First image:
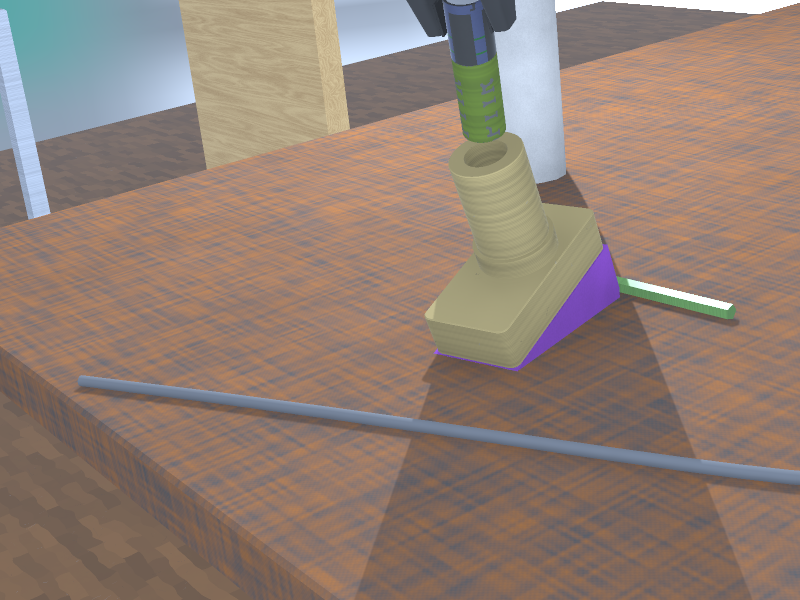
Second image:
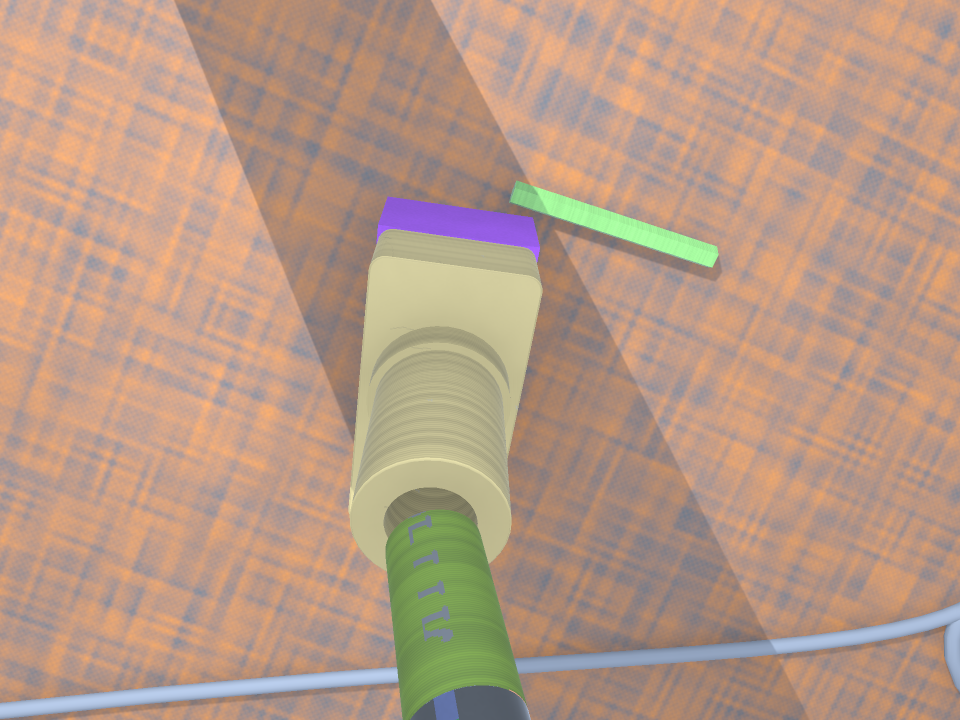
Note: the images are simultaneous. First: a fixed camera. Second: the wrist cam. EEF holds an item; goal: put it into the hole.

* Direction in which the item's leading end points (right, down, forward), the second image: [-0.18, -0.48, 0.86]
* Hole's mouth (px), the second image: (430, 524)
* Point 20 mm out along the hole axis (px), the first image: (472, 114)
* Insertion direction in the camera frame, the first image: [0.31, 0.75, 0.59]
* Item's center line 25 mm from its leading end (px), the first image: (477, 80)
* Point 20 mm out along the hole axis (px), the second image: (425, 600)
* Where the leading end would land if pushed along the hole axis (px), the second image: (435, 512)

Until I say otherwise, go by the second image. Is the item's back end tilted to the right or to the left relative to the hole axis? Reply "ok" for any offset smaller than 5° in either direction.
Right

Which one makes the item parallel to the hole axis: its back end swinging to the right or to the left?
Left
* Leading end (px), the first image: (484, 130)
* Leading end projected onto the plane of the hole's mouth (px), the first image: (490, 149)
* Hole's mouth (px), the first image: (485, 153)
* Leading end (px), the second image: (433, 545)

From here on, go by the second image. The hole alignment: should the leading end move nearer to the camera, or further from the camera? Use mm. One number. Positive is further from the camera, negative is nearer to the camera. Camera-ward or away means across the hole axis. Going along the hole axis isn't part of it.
3.3

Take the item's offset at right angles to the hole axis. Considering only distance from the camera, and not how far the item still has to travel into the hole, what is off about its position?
It is too close to the camera
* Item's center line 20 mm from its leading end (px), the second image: (449, 629)

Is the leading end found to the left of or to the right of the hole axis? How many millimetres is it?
0.8 mm right
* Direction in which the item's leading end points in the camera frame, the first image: [0.16, 0.72, 0.67]

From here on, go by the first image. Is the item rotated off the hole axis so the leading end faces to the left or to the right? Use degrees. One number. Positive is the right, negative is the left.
-8

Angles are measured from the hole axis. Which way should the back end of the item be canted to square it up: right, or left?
It should be canted left.
